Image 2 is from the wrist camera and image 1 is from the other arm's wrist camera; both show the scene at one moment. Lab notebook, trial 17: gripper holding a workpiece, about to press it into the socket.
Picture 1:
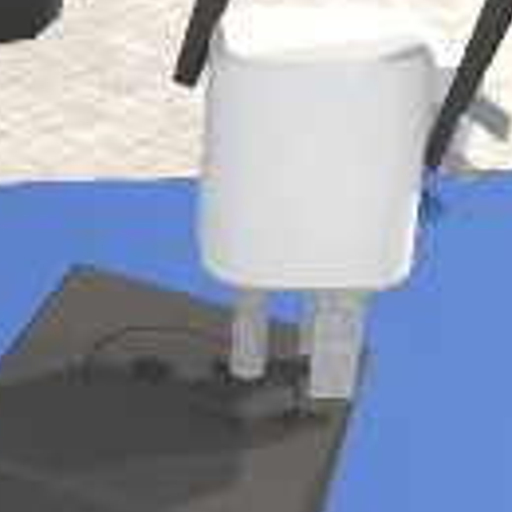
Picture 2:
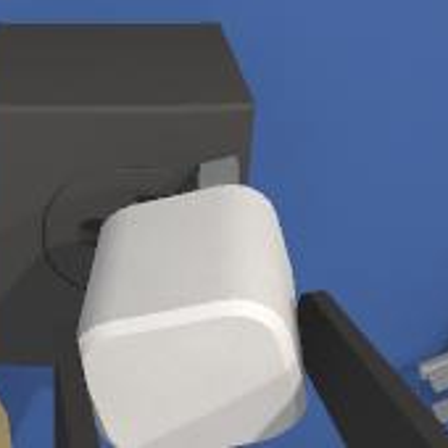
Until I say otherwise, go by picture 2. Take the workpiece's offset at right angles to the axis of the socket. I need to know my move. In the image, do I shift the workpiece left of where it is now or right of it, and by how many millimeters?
Left of it, 13 mm
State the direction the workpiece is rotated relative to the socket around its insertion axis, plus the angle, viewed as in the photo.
counterclockwise, 18°
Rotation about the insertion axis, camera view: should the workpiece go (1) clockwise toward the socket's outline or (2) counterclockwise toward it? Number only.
1
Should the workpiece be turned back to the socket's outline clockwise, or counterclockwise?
clockwise
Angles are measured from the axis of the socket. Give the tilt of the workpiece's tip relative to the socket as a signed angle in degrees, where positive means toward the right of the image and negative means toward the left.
+8°
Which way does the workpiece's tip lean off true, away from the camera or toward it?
Away
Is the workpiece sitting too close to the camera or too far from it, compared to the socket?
Too close
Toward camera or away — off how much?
5 mm toward the camera.
